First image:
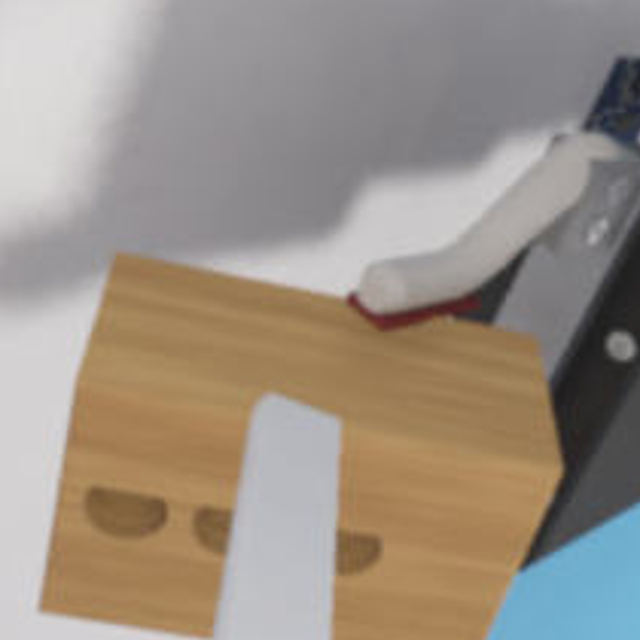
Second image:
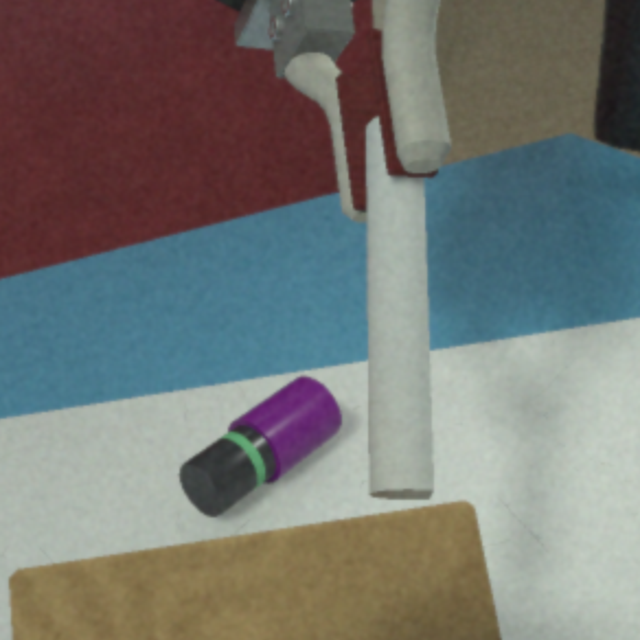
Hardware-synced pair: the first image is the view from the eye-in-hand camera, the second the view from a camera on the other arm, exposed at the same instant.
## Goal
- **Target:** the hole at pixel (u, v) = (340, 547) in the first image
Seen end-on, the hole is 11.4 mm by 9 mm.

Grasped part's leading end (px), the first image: [295, 426]
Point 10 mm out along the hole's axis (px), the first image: [338, 607]
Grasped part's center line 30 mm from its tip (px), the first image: [277, 589]
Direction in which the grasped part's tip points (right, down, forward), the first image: [0.01, -0.35, 0.94]
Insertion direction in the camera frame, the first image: [0.01, -0.51, 0.86]
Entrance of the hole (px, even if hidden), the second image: [254, 539]
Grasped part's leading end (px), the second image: [409, 494]
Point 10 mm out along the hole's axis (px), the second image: [243, 458]
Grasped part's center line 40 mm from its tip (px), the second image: [402, 233]
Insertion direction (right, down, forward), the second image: [0.15, 0.95, -0.27]
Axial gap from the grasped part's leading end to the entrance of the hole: 3.0 mm
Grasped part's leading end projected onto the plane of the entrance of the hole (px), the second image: [413, 517]
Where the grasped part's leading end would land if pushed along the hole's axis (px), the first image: [296, 409]
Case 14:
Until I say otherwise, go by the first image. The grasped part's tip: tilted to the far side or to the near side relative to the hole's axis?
Far side
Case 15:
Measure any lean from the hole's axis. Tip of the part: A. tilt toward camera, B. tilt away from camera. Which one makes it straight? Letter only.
A
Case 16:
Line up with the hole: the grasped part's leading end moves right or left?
Right
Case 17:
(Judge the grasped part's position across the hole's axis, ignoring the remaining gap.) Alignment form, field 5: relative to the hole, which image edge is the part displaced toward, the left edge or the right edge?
Left edge
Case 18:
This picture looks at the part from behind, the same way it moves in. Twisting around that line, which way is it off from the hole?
Clockwise.
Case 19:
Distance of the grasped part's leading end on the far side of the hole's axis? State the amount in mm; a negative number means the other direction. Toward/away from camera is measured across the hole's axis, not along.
-24.4
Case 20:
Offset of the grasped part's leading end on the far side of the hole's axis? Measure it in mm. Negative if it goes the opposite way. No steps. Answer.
-24.4
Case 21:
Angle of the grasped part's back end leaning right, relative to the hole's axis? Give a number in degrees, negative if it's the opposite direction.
-1
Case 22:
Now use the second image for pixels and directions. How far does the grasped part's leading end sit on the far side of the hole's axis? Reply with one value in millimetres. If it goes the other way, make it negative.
14.3
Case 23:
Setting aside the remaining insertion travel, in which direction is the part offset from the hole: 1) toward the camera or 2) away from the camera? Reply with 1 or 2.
2
